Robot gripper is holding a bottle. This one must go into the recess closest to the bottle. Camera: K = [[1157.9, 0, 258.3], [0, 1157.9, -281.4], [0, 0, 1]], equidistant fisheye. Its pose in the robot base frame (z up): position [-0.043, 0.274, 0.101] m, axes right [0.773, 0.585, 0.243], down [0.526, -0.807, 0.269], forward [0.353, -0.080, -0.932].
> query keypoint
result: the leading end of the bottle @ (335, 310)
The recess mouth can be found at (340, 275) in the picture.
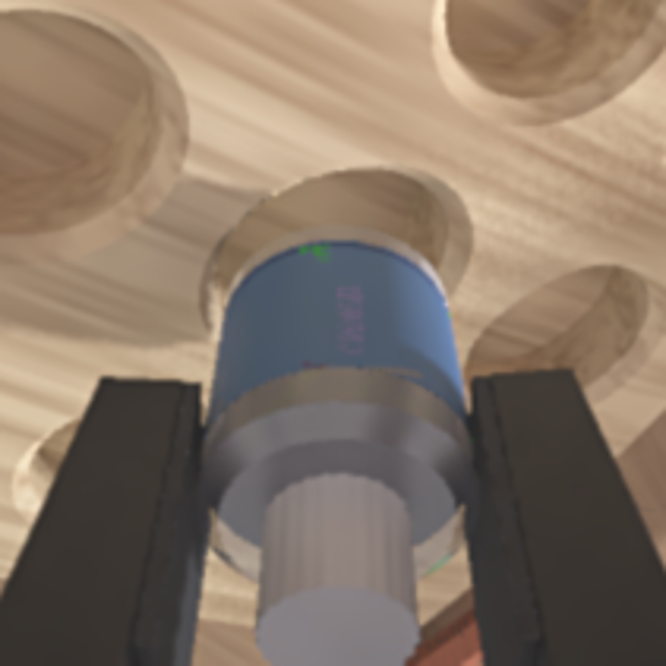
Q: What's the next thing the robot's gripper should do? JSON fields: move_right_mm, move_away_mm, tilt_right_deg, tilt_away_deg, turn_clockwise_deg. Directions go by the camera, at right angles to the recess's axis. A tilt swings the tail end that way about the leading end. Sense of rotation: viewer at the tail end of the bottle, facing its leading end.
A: {"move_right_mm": 1.8, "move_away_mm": -0.8, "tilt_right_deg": 12, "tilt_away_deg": 18, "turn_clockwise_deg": 0}

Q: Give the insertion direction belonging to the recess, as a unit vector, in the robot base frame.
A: [0.00, 0.00, -1.00]

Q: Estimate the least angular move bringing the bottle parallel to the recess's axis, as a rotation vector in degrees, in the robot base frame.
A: [0, 22, 0]

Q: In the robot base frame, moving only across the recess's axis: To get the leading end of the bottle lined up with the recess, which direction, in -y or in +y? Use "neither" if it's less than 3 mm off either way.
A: neither

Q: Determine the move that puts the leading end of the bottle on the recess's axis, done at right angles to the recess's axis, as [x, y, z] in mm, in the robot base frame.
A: [0.3, 1.9, 0.0]

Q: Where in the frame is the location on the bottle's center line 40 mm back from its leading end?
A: (337, 596)

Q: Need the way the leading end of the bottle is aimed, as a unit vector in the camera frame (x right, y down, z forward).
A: [0.05, -0.05, 1.00]

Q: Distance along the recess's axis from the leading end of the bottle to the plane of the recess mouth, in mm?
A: 3.4 mm

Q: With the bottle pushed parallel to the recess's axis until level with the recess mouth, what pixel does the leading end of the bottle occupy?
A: (325, 287)

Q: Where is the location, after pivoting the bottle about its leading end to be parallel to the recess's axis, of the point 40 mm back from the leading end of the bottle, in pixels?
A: (491, 642)

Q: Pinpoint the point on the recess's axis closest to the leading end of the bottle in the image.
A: (350, 297)
